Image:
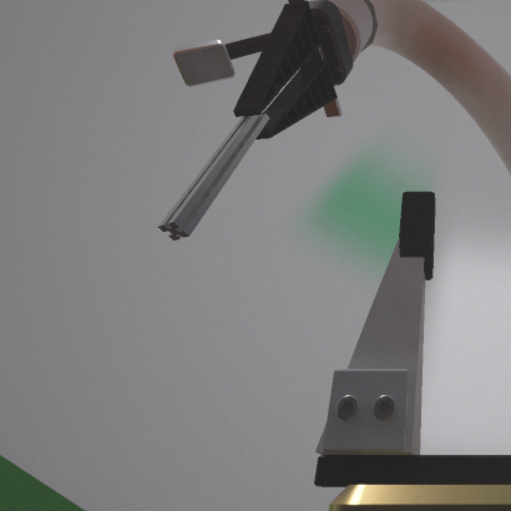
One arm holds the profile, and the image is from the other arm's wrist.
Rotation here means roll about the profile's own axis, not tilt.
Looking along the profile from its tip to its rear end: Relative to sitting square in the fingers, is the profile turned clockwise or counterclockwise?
counterclockwise
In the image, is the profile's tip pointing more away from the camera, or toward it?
toward
